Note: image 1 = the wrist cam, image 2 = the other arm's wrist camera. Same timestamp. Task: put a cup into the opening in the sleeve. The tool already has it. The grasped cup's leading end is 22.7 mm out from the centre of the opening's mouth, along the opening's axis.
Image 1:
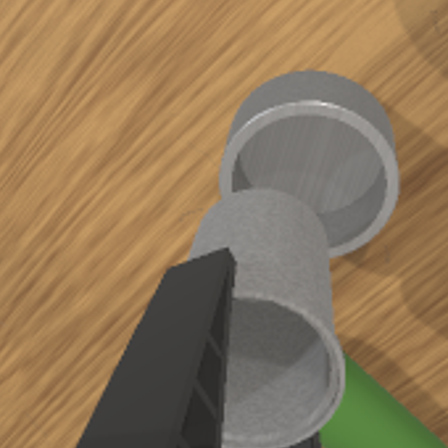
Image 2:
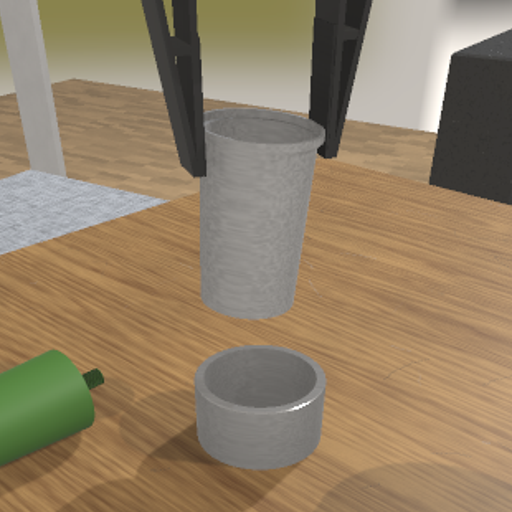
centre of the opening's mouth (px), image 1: (309, 185)
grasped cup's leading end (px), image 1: (261, 248)
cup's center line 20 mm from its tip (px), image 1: (255, 294)
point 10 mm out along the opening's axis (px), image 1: (307, 205)
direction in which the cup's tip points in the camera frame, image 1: [0.03, -0.64, 0.77]
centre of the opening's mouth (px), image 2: (260, 376)
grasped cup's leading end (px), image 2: (247, 297)
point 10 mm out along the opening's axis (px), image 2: (260, 348)
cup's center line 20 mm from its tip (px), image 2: (251, 233)
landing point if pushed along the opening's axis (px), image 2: (246, 361)
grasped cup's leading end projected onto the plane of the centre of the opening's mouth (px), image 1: (268, 200)
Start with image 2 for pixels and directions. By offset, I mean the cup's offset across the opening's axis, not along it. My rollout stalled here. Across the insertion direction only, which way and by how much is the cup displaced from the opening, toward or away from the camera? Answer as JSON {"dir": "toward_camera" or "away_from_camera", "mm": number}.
{"dir": "away_from_camera", "mm": 10.0}
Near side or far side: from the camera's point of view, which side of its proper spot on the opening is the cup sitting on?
Far side
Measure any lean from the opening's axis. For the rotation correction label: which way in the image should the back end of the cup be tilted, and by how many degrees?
Left, 4°
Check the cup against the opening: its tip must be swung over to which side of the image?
Right
